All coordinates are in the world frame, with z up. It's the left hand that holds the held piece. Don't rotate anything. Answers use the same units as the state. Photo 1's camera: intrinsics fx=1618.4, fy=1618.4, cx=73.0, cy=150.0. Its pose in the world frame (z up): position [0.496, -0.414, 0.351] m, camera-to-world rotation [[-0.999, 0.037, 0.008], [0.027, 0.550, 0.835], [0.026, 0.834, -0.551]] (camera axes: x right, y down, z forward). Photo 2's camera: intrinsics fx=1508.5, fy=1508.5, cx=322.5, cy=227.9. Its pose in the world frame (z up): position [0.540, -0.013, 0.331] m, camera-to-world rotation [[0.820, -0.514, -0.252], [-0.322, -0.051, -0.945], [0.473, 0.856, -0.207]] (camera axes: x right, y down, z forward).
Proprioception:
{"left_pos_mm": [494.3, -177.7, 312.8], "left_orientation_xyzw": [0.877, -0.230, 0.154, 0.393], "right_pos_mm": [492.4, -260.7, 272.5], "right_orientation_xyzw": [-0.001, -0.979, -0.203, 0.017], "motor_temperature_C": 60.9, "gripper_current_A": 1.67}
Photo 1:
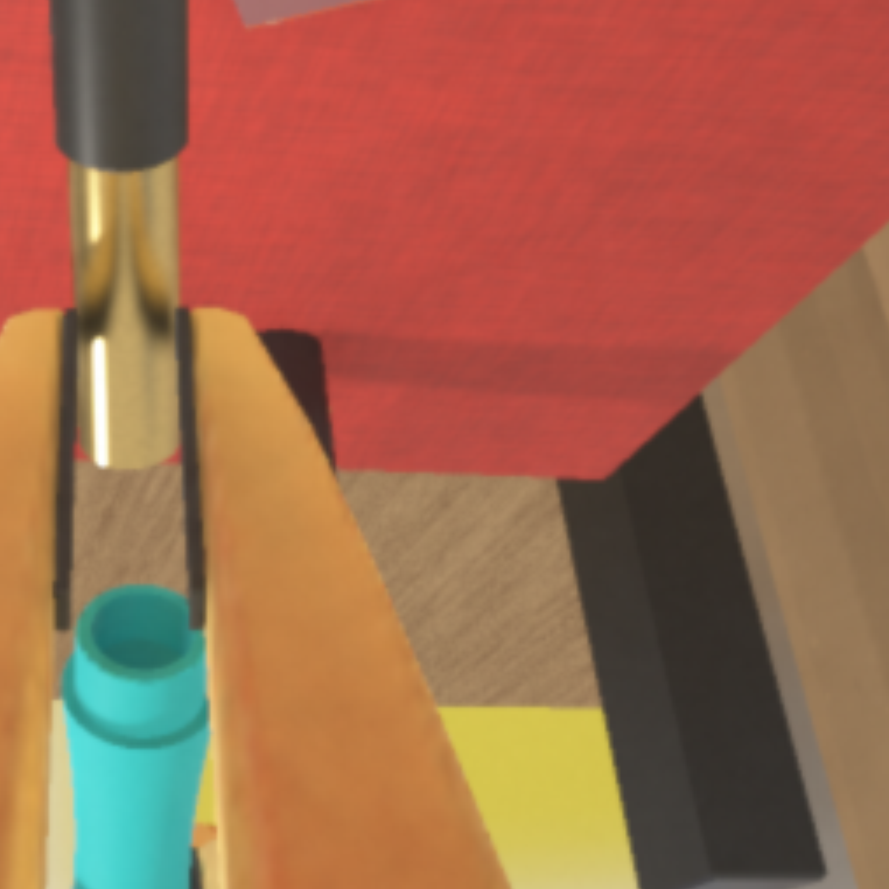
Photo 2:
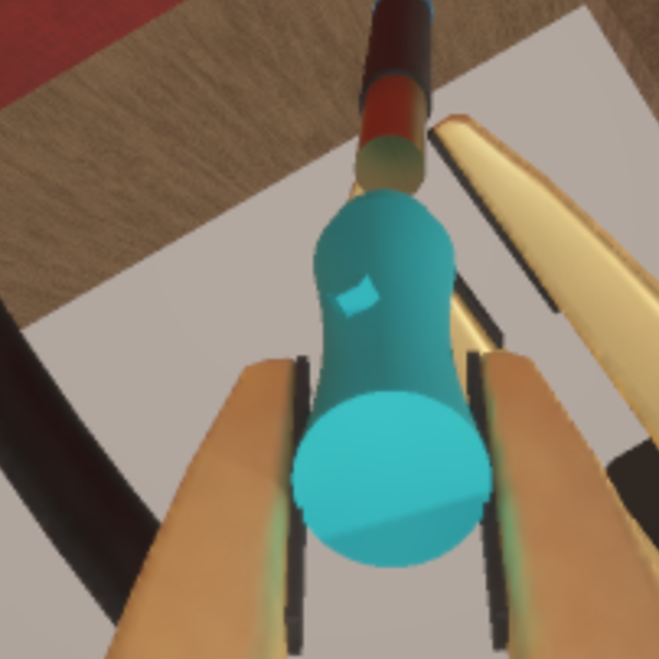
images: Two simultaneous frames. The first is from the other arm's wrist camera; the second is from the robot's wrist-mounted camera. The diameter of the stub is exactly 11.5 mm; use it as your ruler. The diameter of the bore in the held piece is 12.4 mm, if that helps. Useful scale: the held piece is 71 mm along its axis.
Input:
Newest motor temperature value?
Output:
60.9 C
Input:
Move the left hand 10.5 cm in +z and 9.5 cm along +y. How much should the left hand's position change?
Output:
[0.0, 95.0, 105.0]
